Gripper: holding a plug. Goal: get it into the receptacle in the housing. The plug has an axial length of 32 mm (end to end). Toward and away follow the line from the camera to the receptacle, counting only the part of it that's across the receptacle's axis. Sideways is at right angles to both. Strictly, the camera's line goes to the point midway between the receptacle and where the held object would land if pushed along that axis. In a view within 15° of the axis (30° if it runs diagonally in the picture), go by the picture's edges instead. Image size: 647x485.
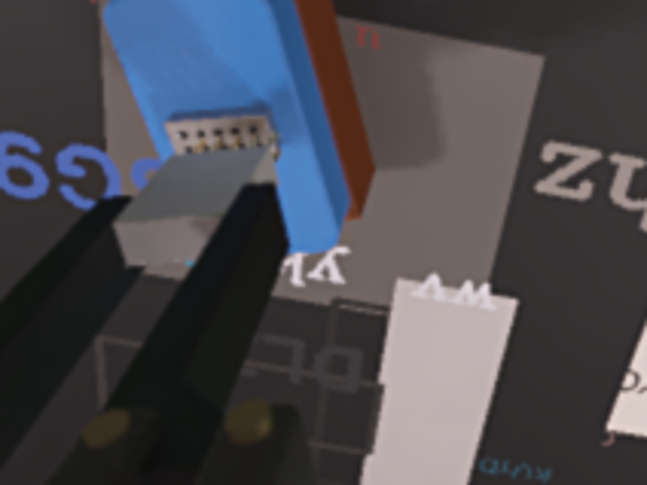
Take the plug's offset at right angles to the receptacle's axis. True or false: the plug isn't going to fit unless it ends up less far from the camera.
False
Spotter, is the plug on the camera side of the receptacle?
Yes
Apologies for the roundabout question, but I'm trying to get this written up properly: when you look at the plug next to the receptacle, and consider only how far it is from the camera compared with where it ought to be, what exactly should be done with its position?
Move it farther from the camera
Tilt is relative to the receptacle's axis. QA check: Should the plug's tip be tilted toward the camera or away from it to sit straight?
The tip should be tilted 9° toward the camera.
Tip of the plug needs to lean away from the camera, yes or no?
No
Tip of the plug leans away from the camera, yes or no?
Yes
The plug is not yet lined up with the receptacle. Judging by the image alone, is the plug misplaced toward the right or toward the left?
Toward the right
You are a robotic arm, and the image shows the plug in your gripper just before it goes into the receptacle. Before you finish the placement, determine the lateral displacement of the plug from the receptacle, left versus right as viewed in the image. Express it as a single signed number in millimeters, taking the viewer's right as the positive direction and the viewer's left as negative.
+4.0 mm
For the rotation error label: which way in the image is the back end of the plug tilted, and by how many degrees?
Left, 4°
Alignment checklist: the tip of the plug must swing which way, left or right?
left
